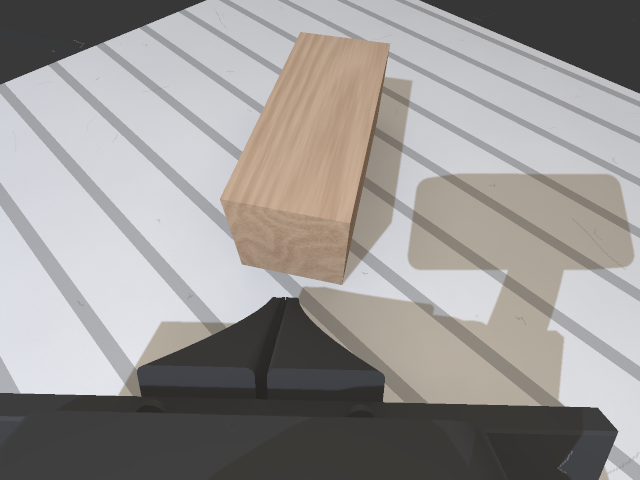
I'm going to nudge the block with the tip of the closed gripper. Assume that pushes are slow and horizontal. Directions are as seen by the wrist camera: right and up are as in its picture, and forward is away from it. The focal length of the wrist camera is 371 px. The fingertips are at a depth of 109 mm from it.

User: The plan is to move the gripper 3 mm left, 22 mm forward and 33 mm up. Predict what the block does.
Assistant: It slides, and turns clockwise by about 5° (seen from above).

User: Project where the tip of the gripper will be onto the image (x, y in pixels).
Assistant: (282, 211)

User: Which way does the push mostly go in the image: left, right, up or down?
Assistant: up

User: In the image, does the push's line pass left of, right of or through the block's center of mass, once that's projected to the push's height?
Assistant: Left of it

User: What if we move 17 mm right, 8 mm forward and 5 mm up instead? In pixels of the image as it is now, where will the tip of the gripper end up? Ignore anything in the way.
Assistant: (343, 296)
